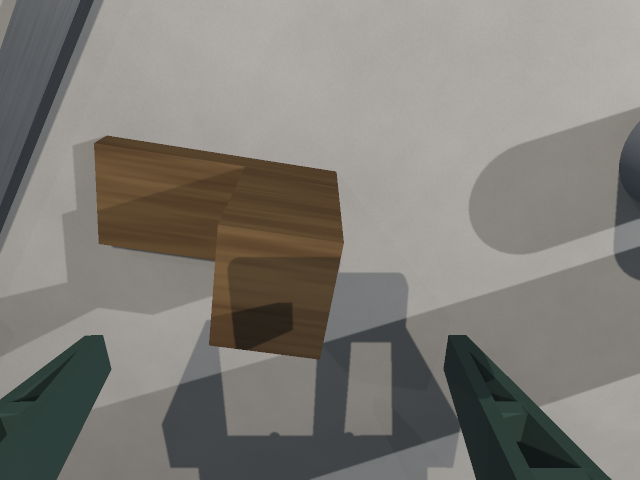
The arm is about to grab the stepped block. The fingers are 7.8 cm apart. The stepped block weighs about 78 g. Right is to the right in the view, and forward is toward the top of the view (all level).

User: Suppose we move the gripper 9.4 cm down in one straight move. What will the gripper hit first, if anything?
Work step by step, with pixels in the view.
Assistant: Path of the gripper's tip: (276, 352) to (295, 202)
Height above the table: 10.0 cm to 0.7 cm
After 8.9 cm, a finger hits the stepped block at (185, 196).
Answer: The stepped block
